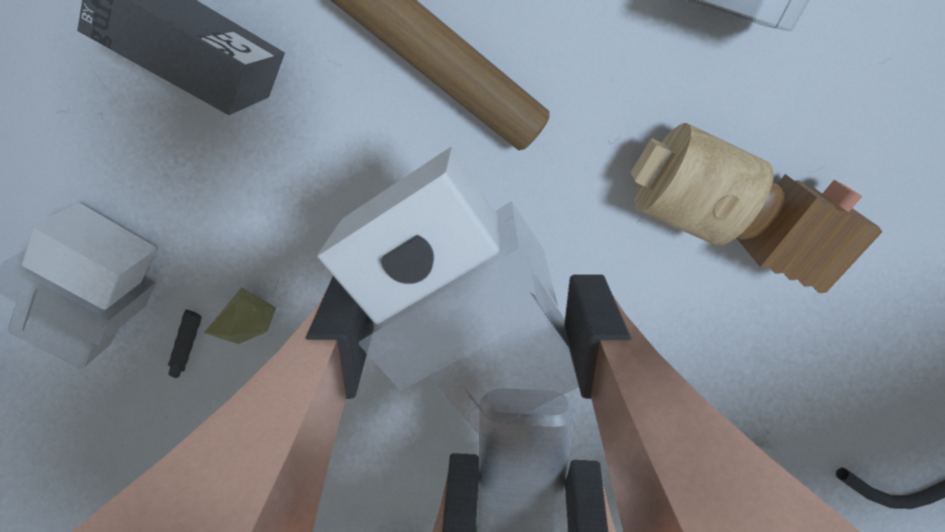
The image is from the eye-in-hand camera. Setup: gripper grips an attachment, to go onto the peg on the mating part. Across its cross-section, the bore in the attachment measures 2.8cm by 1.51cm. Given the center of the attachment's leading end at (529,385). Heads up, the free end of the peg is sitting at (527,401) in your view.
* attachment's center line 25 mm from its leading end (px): (474,313)
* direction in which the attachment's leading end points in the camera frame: [0.55, 0.76, 0.35]
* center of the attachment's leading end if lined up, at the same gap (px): (530,370)
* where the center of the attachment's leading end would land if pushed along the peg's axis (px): (527,416)
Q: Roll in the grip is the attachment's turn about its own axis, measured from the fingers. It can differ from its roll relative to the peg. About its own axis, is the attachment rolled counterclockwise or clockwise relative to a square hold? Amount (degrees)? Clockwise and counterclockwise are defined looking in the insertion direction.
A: 1.5° clockwise
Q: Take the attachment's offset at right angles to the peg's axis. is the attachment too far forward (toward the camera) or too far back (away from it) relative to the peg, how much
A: too far forward, 5.3 mm
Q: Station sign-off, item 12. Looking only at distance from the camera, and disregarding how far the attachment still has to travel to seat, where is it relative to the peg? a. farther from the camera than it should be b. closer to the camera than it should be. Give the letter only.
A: b
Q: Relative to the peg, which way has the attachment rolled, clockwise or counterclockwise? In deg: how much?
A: 3.9° counterclockwise
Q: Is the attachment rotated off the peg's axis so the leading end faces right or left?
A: right
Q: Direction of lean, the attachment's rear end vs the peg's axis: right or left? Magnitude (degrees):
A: 34.2° left
